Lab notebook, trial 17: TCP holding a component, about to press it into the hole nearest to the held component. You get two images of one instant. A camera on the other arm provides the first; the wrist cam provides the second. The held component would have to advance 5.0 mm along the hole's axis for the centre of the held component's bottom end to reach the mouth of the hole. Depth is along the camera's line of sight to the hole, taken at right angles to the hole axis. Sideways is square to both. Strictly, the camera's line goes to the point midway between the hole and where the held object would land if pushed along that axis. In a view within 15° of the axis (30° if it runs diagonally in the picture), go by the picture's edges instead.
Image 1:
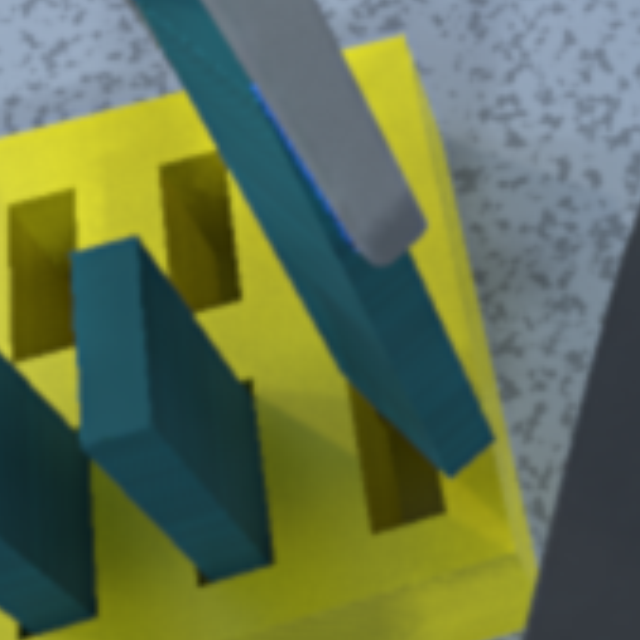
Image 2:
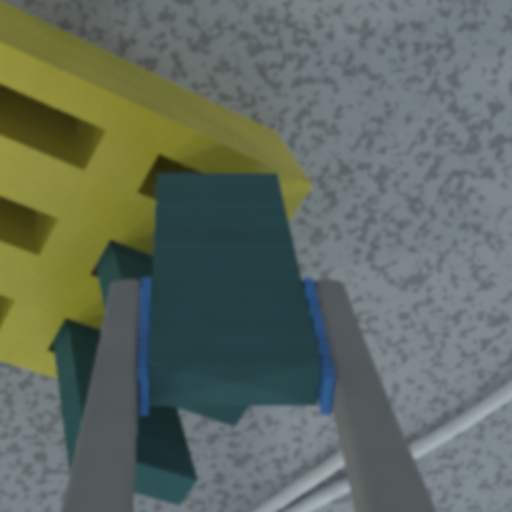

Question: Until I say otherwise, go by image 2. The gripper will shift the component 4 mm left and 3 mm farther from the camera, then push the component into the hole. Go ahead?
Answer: Not yet. Tilt the component's tail end 8 deg right and 7 deg farther from the camera, pivoting on its tip. Roll it 29 deg clockwise, as seen from its tail end. Then make that move, and push it straight in.
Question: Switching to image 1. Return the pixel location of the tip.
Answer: (417, 407)
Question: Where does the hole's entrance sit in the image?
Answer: (392, 429)
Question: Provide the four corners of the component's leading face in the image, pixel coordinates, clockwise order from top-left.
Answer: (341, 375), (386, 339), (497, 440), (451, 480)
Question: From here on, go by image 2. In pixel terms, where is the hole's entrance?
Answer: (202, 196)
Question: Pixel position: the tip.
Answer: (216, 189)
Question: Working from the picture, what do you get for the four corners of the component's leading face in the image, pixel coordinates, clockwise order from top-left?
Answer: (157, 172), (277, 172), (275, 205), (157, 205)
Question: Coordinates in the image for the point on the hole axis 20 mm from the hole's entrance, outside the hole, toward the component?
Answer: (219, 234)
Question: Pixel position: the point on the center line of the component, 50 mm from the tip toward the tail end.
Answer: (225, 289)
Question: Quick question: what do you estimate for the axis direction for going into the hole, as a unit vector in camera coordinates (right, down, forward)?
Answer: [-0.17, -0.52, 0.83]
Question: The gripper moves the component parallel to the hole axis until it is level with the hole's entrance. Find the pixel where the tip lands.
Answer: (212, 180)
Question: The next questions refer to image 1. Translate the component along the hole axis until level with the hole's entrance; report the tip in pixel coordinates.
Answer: (423, 420)
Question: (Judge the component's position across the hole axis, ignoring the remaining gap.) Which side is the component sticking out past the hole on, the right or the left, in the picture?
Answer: right
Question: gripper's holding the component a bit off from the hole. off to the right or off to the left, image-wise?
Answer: to the right
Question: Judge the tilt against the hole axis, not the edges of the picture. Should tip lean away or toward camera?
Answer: away
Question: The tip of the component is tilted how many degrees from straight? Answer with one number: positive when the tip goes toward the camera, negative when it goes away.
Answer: +11°
